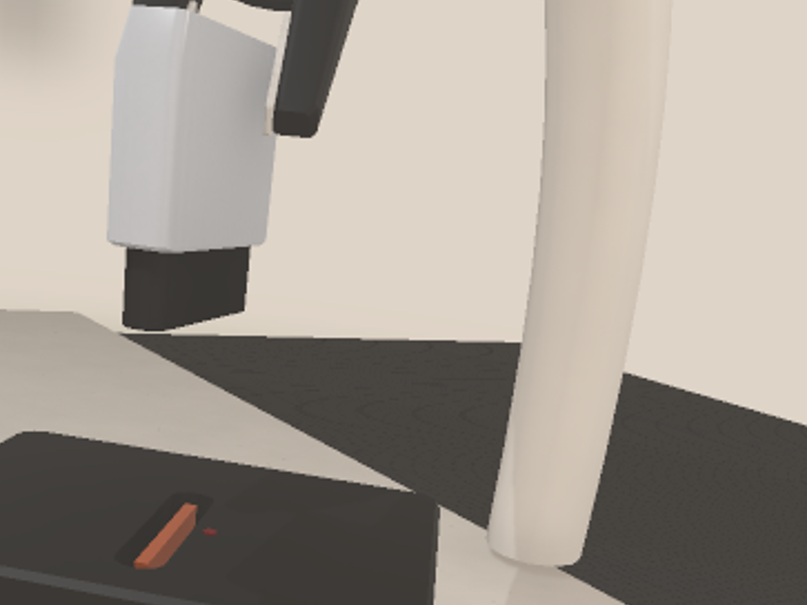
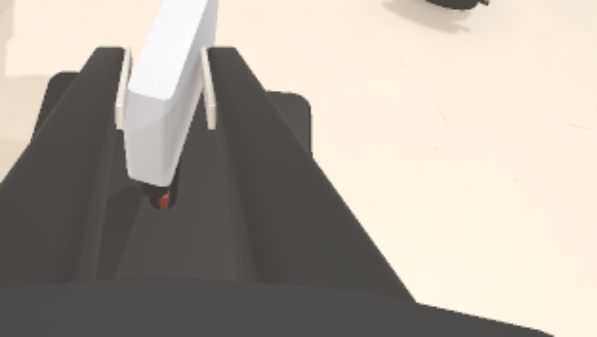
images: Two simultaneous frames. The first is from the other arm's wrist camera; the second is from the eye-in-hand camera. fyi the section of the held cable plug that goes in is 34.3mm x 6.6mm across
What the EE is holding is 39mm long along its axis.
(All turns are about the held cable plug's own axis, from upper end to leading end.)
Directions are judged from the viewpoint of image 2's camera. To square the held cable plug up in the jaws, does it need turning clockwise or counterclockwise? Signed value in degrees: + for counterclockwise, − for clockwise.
17.1
